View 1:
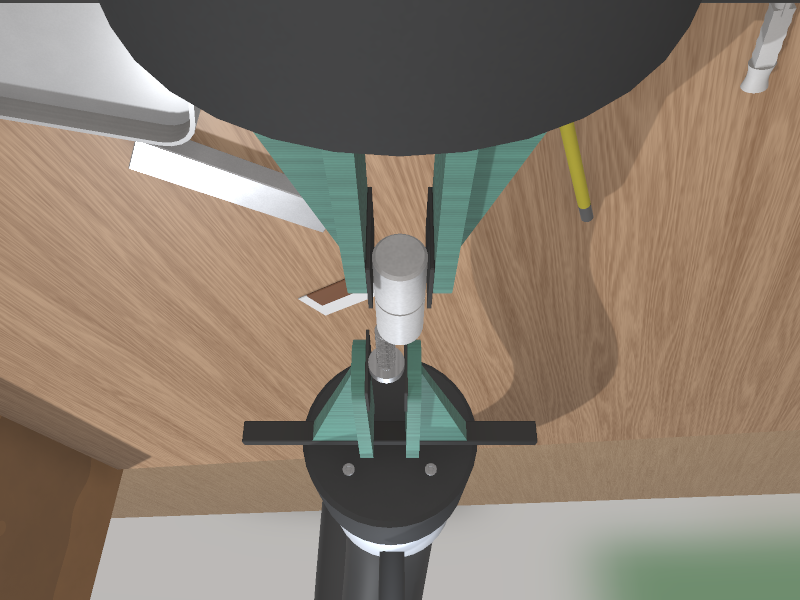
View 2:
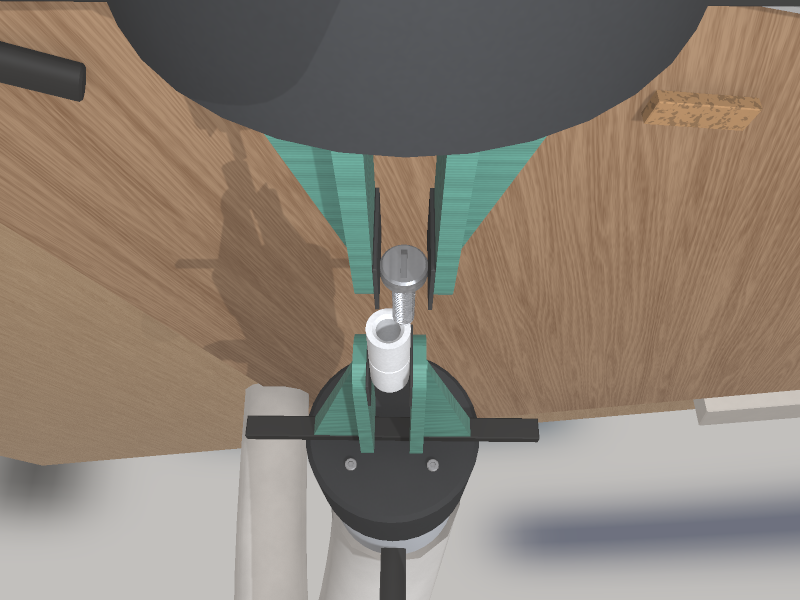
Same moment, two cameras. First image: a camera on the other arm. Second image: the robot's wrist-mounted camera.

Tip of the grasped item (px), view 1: (384, 329)
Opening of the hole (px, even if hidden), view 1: (399, 323)
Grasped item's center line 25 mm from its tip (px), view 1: (386, 364)
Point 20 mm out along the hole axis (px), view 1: (399, 353)
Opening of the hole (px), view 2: (388, 328)
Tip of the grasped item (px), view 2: (403, 316)
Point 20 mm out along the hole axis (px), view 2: (386, 294)
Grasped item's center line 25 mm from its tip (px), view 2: (403, 269)
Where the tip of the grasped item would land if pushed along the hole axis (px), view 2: (403, 325)
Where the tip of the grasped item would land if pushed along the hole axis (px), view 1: (384, 320)

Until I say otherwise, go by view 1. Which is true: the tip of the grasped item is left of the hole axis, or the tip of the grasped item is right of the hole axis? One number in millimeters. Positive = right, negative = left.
-4.2

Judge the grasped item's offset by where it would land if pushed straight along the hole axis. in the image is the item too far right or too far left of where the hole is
too far left

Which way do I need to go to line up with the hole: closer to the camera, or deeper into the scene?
Closer to the camera.
